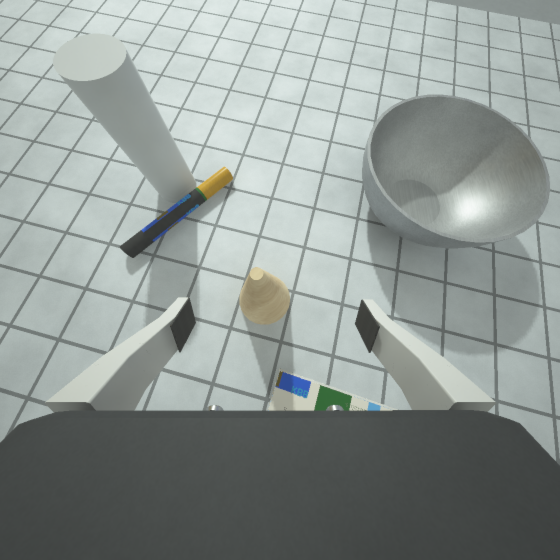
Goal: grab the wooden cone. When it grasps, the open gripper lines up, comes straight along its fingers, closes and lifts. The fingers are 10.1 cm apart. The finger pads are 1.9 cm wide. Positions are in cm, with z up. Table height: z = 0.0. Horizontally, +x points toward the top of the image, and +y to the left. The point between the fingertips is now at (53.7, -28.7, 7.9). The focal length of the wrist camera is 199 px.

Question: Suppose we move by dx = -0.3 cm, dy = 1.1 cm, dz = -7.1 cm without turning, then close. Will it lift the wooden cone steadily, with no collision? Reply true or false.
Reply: false

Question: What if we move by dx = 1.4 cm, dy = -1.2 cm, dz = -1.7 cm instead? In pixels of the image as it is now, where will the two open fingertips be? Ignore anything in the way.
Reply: (222, 293) and (363, 295)

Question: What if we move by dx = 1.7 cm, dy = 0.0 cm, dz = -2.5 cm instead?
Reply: (208, 291) and (342, 292)

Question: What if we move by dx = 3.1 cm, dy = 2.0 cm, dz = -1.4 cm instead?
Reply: (177, 269) and (318, 270)

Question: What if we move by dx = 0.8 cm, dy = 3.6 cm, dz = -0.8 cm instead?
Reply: (144, 299) and (298, 300)
